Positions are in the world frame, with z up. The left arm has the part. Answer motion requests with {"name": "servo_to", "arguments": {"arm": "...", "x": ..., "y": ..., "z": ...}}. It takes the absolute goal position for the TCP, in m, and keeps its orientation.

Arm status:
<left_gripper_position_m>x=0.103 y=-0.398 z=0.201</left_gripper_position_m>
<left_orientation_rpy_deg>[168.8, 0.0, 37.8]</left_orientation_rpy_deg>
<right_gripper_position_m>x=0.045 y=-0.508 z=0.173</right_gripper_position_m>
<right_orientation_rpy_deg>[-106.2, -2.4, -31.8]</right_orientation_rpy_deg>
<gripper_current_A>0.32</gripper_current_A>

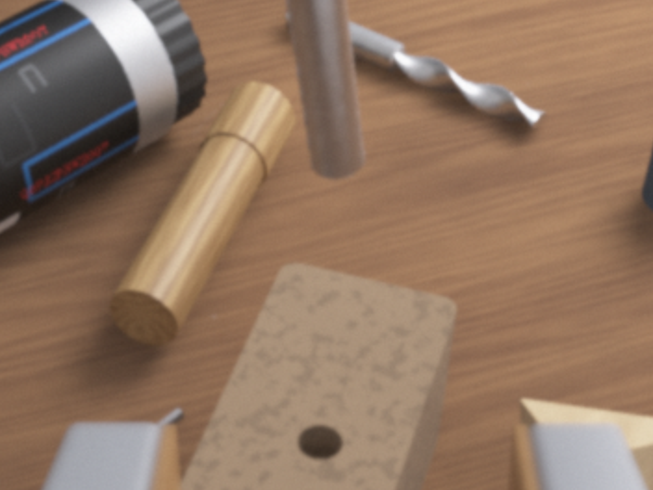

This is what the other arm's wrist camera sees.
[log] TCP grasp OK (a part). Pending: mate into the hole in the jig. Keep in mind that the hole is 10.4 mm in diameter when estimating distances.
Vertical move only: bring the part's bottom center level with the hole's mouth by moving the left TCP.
{"name": "servo_to", "arguments": {"arm": "left", "x": 0.103, "y": -0.398, "z": 0.122}}
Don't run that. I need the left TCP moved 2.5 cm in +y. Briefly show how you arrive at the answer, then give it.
Now at x=0.103 y=-0.398 z=0.201
Move by x=0.000 y=0.025 z=0.000
x: 0.103 + 0.000 = 0.103
y: -0.398 + 0.025 = -0.373
z: 0.201 + 0.000 = 0.201
Final answer: {"name": "servo_to", "arguments": {"arm": "left", "x": 0.103, "y": -0.373, "z": 0.201}}
